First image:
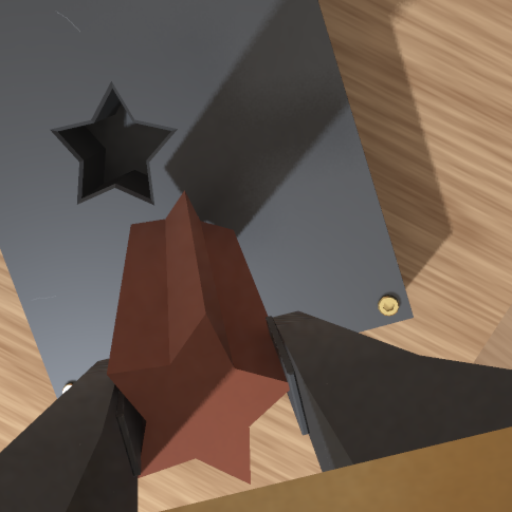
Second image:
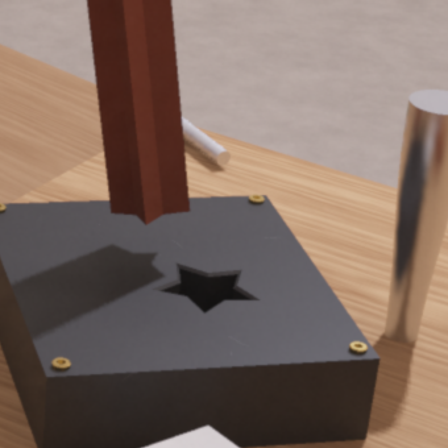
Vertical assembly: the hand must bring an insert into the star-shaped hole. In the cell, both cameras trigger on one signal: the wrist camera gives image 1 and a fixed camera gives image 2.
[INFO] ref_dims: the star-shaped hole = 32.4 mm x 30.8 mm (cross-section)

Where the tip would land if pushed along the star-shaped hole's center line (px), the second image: (148, 250)
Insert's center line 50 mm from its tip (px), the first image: (186, 291)

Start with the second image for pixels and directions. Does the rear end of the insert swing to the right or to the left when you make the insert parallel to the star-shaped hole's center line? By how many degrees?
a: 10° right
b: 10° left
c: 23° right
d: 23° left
a
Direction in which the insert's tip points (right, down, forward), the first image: [0.00, -0.23, 0.97]
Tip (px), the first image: (181, 243)
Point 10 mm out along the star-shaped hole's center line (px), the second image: (209, 259)
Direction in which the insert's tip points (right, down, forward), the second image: [0.10, 0.83, 0.55]
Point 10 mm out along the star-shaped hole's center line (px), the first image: (105, 155)
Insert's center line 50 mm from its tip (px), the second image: (137, 63)
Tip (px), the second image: (152, 206)

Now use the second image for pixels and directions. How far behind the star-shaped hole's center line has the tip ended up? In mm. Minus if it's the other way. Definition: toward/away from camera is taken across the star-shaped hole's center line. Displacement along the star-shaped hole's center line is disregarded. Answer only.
23

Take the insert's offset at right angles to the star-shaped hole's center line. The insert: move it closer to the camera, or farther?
Closer
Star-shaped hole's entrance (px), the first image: (113, 150)
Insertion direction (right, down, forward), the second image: [-0.07, 0.83, 0.55]

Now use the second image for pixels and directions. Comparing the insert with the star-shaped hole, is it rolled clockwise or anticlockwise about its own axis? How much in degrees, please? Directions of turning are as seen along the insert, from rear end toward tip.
Clockwise, 4°
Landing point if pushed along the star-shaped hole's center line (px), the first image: (189, 230)
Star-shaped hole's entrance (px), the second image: (207, 286)
